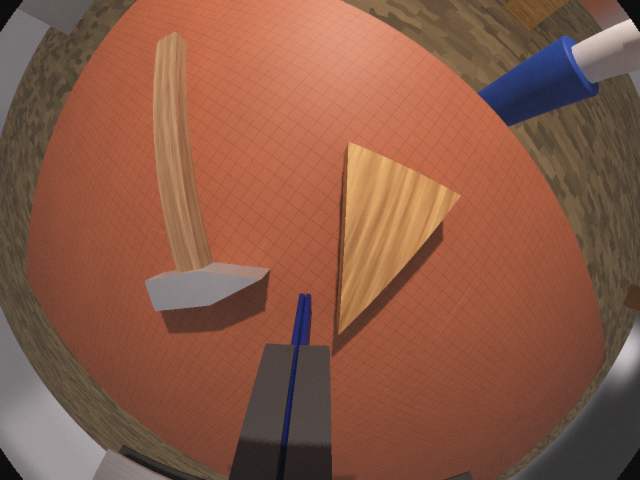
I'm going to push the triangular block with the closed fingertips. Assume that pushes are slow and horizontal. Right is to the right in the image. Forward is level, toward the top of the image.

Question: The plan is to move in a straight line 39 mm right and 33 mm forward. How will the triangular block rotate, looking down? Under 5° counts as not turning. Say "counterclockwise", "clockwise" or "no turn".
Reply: counterclockwise

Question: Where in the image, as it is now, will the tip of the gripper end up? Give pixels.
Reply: [365, 257]

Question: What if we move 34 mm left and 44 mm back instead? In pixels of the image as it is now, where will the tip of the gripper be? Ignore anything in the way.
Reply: [262, 354]

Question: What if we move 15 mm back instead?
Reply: [306, 324]
